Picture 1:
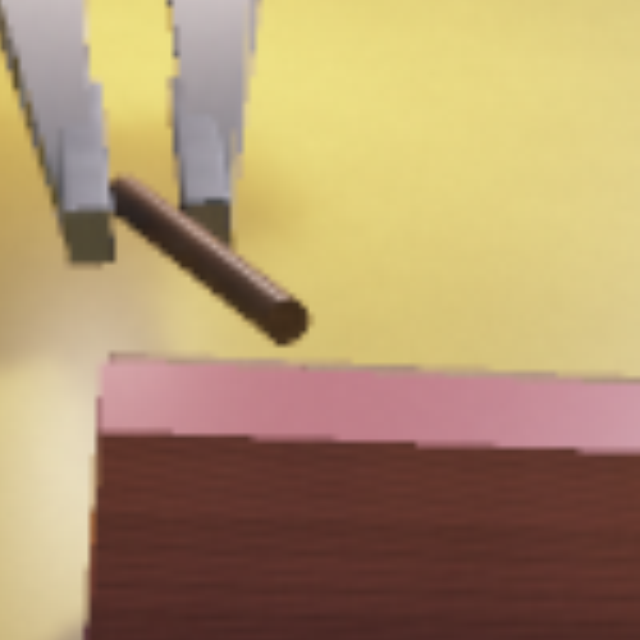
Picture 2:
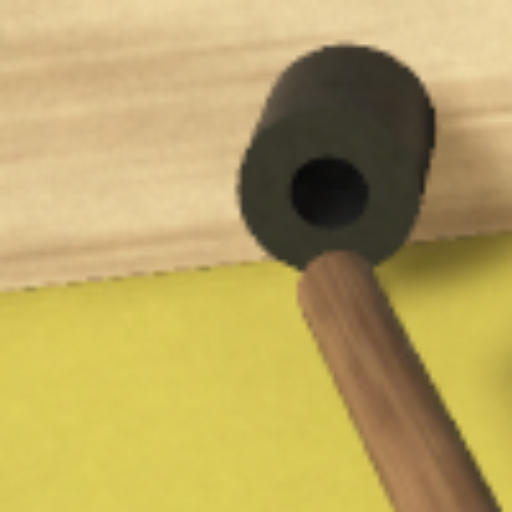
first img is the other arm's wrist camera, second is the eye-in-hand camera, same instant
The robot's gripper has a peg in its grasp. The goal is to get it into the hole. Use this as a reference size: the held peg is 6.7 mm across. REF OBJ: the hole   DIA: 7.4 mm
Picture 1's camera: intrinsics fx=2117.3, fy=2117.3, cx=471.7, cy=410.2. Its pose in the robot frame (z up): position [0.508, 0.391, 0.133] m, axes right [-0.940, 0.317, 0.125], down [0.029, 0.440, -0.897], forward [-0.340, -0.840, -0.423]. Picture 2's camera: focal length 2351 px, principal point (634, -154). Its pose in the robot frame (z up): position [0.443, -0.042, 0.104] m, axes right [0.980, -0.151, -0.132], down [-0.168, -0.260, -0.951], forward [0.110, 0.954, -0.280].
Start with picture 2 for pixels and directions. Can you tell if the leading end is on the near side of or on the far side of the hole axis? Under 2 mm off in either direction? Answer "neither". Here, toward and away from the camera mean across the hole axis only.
near side

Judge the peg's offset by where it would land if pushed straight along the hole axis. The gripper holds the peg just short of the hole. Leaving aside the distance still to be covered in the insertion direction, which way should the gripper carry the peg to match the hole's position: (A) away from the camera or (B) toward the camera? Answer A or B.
A

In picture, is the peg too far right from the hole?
Yes

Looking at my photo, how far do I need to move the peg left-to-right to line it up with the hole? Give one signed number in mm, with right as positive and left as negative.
-3 mm

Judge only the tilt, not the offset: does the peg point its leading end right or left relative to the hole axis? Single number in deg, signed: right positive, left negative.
-20

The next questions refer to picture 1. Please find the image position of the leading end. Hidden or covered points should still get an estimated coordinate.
(287, 322)

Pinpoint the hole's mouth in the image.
(342, 437)

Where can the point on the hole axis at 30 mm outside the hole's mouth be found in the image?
(318, 339)

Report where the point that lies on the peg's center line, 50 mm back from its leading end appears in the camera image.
(148, 214)

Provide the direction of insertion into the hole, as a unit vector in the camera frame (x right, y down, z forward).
[0.16, 0.44, -0.88]

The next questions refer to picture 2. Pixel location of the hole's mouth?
(329, 193)

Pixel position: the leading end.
(335, 288)

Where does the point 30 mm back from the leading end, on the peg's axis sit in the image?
(432, 481)

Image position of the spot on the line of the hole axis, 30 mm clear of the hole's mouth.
(280, 349)

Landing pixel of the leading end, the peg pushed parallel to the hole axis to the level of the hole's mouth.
(373, 152)

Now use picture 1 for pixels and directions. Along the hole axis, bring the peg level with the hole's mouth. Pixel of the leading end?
(306, 410)

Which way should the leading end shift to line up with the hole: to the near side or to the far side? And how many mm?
far side, 5 mm
